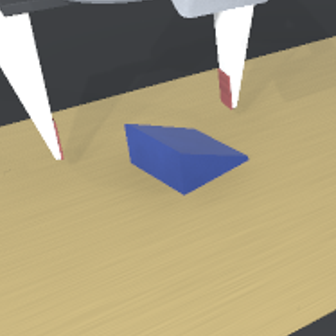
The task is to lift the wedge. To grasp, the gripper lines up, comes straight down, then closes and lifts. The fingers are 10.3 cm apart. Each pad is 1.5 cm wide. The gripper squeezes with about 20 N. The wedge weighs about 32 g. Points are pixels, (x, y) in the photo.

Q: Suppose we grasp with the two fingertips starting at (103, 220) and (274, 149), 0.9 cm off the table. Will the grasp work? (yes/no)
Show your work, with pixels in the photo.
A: Way in: clear.
The fingers overlap it by 1.7 cm from their tips.
They only catch its edge, so the first finger pushes it aside.
Answer: no
